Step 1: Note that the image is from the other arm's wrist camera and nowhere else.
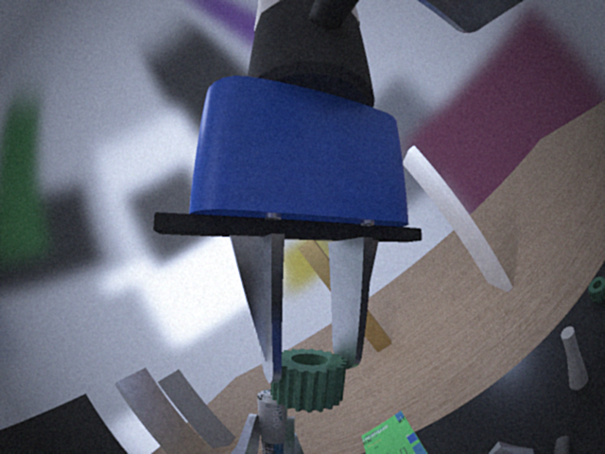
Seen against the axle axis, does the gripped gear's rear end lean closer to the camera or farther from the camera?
Farther
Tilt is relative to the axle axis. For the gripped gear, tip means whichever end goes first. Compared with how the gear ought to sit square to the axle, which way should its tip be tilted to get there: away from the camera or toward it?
Away from the camera
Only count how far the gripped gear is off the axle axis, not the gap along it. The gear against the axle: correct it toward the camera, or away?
away
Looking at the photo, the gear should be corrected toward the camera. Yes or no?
No
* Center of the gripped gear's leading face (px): [306, 395]
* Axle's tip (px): [272, 395]
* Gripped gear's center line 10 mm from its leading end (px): [308, 373]
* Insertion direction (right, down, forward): [0.00, 0.99, -0.14]
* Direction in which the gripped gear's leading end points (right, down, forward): [-0.06, 0.98, -0.19]
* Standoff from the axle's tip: 1 mm
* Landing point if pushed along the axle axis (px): [306, 397]
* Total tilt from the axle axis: 5 degrees
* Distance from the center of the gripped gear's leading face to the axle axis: 14 mm
